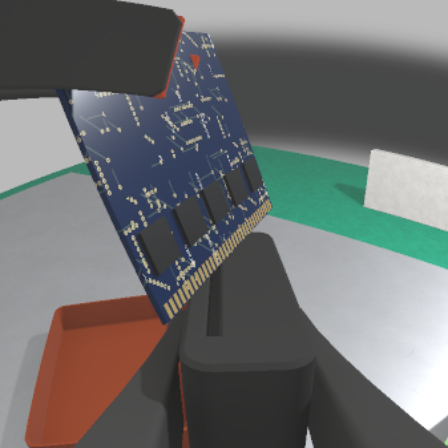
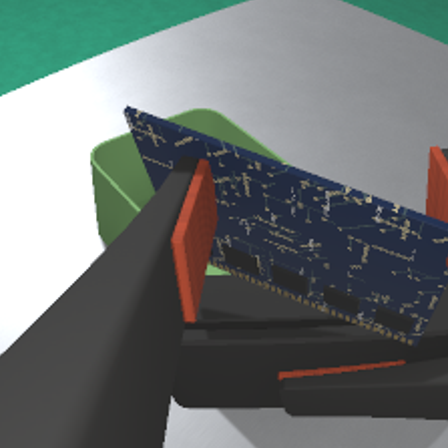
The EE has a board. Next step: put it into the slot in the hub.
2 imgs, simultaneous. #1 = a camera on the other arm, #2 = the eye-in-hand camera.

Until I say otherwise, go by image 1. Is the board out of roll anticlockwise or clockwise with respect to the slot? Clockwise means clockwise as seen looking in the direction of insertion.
Clockwise

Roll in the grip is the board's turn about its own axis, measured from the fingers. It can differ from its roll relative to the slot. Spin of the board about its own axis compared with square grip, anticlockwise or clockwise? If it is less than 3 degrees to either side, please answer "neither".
Clockwise

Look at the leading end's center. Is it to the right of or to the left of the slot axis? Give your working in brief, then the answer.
Leading end at (230, 251), slot at (215, 270)
Gap along the axis ≈ 5.5 mm
Pushed straight in, it lands at (231, 270)
Its miss has a component of 15.7 px to the right
Scale that way ≈ 3.54 px/mm
Offset = 15.7 / 3.54 = 4.4 mm
So: Right

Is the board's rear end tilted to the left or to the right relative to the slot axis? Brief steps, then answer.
Leading end at (230, 251)
30 mm back along its center line: (191, 150)
If it were straight, that would be at (231, 142)
The difference has a component of 40.1 px to the left
At about 3.88 px/mm, that's 40.1 / 3.88 = 10.3 mm
Its rear end leans asin(10.3 / 30) = 20° that way, so its leading end points to the right
So: Left
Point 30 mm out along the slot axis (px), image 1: (213, 163)
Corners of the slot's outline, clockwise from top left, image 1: (213, 235), (221, 235), (219, 333), (205, 334)
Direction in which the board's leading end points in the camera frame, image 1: [0.32, 0.82, 0.46]
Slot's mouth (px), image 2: (295, 322)
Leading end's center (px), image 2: (294, 297)
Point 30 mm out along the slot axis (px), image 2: (291, 244)
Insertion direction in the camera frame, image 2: [-0.04, 0.79, 0.61]
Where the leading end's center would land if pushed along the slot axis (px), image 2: (295, 310)

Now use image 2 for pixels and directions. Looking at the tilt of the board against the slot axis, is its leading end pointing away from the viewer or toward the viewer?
Away

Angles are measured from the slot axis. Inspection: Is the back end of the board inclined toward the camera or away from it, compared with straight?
The back end is inclined 20° toward the camera.
